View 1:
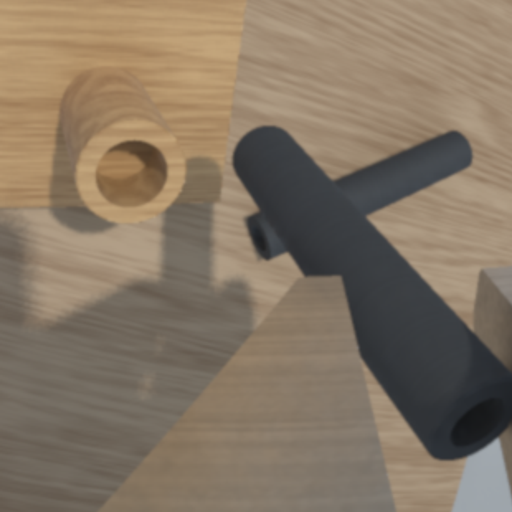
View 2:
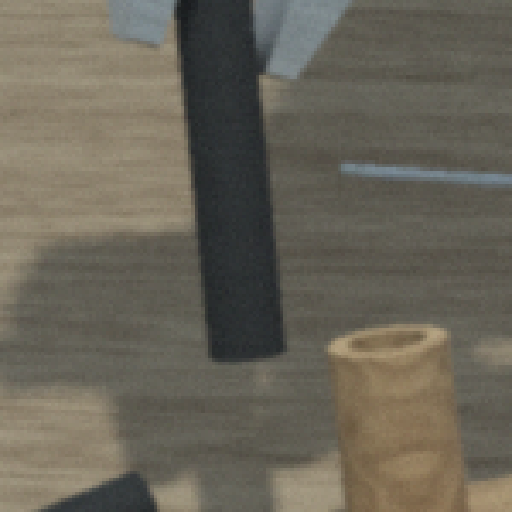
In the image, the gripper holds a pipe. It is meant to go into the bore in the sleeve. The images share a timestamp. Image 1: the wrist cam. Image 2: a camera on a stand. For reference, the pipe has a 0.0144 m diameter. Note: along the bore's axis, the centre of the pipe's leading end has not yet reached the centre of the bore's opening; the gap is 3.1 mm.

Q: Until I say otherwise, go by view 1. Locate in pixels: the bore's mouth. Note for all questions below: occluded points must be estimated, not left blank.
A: (131, 174)
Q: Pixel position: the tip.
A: (264, 156)
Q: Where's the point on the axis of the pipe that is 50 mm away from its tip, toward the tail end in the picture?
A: (371, 291)
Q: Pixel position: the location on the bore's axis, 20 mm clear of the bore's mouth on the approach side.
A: (152, 221)
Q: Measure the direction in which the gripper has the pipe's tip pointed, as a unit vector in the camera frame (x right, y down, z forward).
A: [-0.37, -0.37, 0.85]
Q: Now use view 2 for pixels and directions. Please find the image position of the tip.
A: (247, 354)
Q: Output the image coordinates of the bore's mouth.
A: (387, 340)
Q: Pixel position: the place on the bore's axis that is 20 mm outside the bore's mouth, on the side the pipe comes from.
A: (375, 238)
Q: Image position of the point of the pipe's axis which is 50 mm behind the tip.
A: (221, 88)
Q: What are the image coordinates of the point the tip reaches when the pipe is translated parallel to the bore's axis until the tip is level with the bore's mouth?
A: (249, 370)
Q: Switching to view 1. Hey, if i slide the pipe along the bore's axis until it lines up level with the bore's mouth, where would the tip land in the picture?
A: (259, 150)
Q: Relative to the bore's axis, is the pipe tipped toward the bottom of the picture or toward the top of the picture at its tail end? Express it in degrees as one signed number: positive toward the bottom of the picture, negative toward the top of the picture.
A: +1
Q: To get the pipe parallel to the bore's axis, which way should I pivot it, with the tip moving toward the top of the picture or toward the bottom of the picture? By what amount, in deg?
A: Down, 1 deg
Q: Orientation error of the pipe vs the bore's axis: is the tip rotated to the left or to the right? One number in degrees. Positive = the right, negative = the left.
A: +2
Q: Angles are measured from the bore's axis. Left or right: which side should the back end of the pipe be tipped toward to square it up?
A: Right
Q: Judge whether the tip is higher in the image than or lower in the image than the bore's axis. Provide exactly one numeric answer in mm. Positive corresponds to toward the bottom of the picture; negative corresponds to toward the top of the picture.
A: -0.2
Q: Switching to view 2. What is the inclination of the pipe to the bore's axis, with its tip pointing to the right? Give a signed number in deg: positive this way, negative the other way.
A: -1
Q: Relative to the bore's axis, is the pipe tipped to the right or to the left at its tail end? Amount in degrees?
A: Right, 1 deg
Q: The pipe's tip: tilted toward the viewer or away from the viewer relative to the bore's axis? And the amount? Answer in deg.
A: Toward, 2 deg
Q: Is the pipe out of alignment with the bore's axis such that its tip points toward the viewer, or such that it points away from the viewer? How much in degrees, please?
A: Toward, 2 deg
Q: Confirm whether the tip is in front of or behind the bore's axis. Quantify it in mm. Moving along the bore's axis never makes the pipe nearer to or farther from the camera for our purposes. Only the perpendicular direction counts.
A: In front, 9.8 mm
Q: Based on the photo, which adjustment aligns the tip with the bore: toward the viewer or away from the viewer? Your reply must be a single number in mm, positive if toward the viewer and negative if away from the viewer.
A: -9.8
